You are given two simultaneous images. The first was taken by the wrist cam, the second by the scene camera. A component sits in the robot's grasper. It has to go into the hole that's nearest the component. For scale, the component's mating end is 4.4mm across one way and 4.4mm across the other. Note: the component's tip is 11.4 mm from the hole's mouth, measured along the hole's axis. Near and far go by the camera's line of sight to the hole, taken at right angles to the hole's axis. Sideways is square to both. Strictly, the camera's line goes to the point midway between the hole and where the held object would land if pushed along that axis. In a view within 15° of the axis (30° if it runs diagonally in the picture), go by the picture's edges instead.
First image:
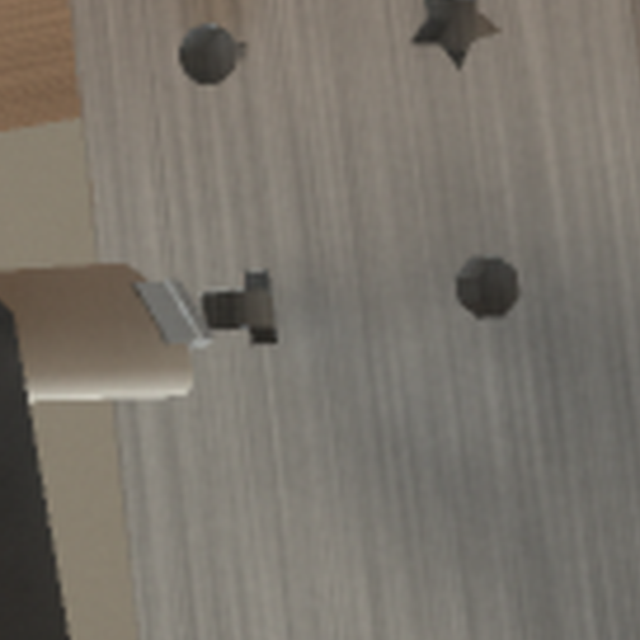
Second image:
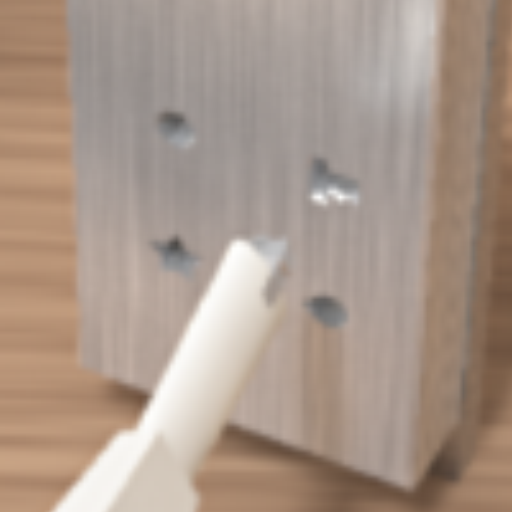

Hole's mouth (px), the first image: [237, 309]
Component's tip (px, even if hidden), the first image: [186, 326]
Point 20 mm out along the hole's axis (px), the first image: [127, 311]
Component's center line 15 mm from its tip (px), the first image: [74, 332]
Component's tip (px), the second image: [277, 244]
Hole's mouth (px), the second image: [333, 183]
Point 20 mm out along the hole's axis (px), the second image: [241, 311]
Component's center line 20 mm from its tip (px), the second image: [203, 384]
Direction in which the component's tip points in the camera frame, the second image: [0.36, -0.66, 0.67]
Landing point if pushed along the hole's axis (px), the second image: [329, 173]
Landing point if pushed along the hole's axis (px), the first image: [246, 324]
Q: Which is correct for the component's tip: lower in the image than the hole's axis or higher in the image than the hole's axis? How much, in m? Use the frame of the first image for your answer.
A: 0.0011 m lower
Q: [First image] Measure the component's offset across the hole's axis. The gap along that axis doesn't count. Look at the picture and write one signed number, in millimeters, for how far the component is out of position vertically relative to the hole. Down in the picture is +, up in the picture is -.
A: +1.1 mm
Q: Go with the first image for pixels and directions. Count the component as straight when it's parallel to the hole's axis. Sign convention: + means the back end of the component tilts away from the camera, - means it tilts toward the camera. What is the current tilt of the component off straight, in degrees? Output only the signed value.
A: +6
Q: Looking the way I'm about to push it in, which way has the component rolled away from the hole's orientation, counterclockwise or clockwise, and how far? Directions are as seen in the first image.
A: Counterclockwise, 27°.
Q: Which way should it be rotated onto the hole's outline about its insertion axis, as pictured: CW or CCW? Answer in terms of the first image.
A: CW
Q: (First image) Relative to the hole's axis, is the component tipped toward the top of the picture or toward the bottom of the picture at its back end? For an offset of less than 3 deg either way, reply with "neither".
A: neither
